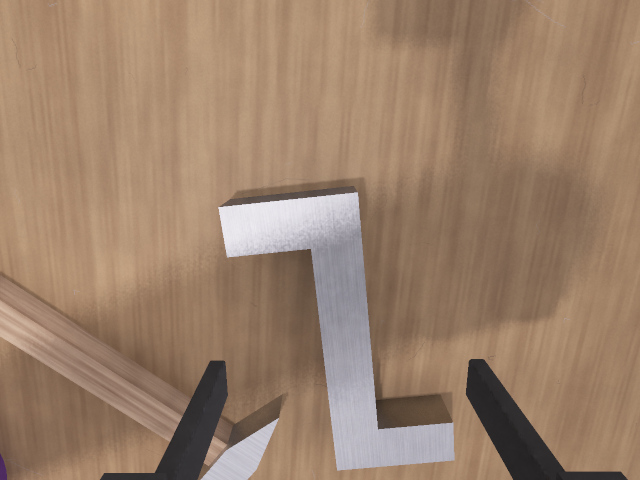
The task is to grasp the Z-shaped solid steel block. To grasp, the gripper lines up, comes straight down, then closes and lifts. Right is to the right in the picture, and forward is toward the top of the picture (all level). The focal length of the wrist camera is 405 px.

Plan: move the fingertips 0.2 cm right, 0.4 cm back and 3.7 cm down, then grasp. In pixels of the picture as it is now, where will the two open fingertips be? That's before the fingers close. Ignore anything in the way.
(247, 342) and (444, 341)

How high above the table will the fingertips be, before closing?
1.4 cm

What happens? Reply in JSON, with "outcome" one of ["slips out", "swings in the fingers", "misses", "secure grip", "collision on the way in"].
{"outcome": "secure grip"}
